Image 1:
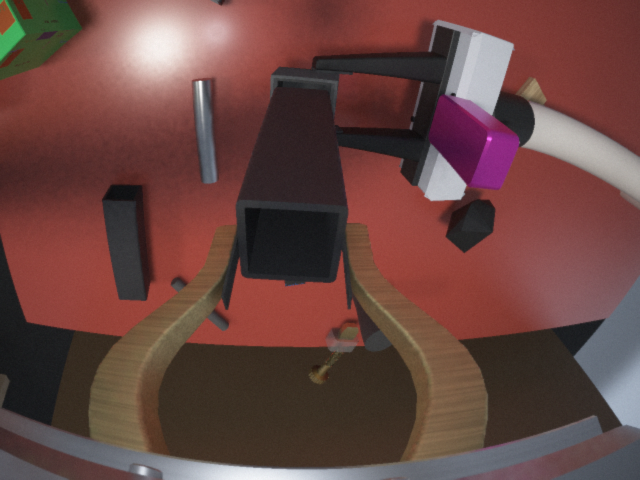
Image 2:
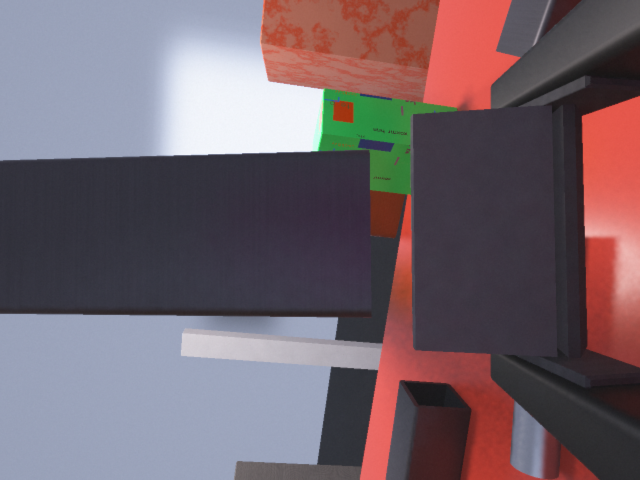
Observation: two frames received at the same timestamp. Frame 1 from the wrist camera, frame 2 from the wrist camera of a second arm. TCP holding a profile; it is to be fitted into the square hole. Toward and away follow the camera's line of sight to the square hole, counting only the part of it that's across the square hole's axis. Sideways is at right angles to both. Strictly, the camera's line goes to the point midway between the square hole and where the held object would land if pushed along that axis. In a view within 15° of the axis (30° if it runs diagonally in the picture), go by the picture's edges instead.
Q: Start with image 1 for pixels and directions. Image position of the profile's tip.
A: (300, 113)
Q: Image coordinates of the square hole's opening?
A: (301, 108)
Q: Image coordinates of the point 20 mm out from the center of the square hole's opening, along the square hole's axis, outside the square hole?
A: (296, 120)
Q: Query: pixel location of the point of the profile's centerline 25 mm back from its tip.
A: (298, 130)
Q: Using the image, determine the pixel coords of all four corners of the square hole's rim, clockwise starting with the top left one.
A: (276, 81), (331, 86), (325, 135), (274, 130)
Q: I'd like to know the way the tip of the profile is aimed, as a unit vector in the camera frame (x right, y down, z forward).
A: [-0.01, -0.65, 0.76]
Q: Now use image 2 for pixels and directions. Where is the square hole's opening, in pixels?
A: (411, 234)
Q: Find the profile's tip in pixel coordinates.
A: (369, 234)
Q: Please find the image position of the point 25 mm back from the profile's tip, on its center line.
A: (251, 235)
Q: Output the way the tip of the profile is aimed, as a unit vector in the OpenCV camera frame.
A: [0.99, -0.01, -0.10]
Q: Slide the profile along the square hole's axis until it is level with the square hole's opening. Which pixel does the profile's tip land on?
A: (411, 234)
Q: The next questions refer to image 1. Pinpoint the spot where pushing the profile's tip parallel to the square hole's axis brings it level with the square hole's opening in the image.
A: (302, 109)
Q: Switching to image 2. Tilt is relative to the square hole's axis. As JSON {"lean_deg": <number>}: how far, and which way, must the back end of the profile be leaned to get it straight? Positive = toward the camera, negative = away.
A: {"lean_deg": -6}
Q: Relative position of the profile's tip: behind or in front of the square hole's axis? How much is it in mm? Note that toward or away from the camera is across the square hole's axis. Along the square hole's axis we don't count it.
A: 0.1 mm in front
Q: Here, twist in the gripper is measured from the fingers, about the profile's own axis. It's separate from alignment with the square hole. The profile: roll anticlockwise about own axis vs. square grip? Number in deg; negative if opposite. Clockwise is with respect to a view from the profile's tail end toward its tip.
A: -6
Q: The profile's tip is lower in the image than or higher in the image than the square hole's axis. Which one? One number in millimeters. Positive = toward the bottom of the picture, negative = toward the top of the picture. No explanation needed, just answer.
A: 0.1
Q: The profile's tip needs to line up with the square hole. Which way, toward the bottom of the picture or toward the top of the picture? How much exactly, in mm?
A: 0.1 mm up
